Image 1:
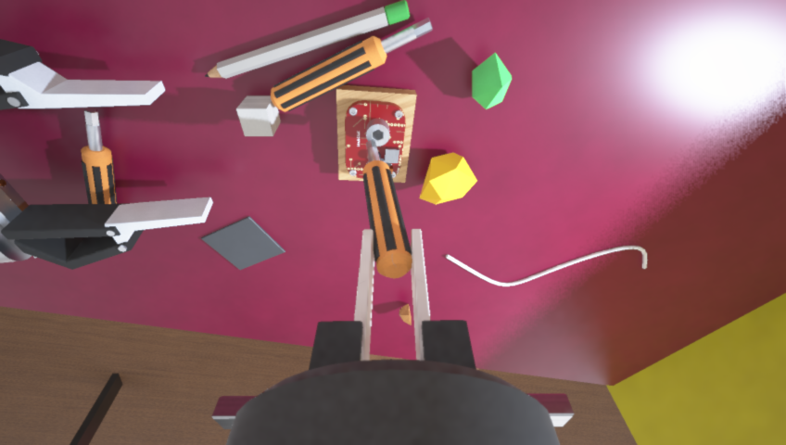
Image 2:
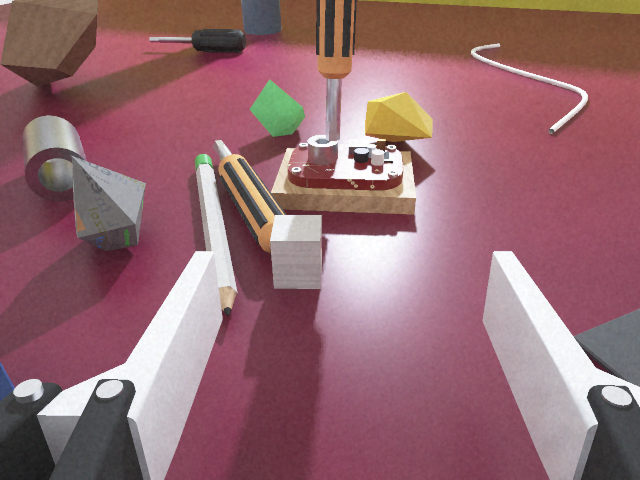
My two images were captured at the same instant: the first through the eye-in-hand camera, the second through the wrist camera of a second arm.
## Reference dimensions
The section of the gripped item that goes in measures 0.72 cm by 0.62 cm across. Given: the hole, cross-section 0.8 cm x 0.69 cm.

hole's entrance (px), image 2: x=322, y=140
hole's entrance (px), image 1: x=377, y=135
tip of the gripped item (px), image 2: x=332, y=139
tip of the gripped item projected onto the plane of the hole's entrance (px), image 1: x=370, y=142
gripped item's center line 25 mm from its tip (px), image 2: x=334, y=88
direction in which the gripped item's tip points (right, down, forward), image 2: [-0.02, 0.88, 0.47]
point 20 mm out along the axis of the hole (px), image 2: x=322, y=101
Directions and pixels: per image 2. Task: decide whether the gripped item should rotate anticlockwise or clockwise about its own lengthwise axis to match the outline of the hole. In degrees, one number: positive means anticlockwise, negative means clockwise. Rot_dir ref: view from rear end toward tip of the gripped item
-5
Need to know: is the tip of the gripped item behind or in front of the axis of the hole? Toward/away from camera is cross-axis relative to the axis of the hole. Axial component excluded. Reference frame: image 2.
in front
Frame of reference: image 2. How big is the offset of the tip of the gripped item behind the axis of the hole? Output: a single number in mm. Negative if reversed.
-5
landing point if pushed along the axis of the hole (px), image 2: x=332, y=144
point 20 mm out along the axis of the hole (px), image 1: x=378, y=150
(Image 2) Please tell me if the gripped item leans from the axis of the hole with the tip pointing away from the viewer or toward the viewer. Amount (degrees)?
6° toward
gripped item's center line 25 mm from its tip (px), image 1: x=374, y=164
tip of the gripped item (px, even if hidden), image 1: x=370, y=144
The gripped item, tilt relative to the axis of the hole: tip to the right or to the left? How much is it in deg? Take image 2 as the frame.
2° left
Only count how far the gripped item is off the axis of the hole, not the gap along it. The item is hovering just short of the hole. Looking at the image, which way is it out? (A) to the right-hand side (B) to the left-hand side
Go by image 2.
A
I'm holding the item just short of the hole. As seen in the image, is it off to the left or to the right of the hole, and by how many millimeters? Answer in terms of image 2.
To the right, 5 mm
